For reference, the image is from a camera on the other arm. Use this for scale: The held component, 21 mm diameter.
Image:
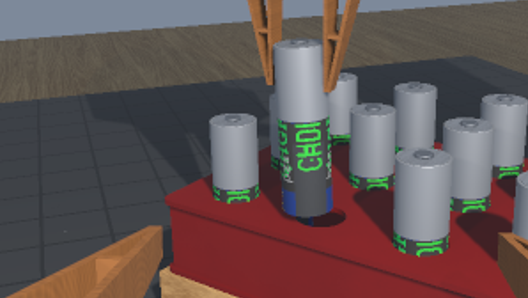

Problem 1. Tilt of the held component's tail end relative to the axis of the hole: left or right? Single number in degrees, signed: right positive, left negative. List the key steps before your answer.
Lower end at [307, 207]
50 mm back along its center line: [302, 92]
If it were straight, that would be at [306, 92]
The difference has a component of 4.5 px left
At about 2.5 px/mm, that's 4.5 / 2.5 = 1.8 mm
Its tail end leans asin(1.8 / 50) = 2° that way, so its lower end points right
Final answer: -2
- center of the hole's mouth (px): [320, 216]
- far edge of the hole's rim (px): [320, 205]
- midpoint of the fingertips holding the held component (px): [300, 86]
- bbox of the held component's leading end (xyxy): [283, 198, 332, 217]
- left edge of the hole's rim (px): [294, 216]
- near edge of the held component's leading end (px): [307, 217]
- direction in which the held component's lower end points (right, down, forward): [0.06, 0.96, 0.28]
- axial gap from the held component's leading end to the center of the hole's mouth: 4.2 mm
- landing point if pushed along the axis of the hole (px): [308, 216]
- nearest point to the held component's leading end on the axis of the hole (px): [320, 206]
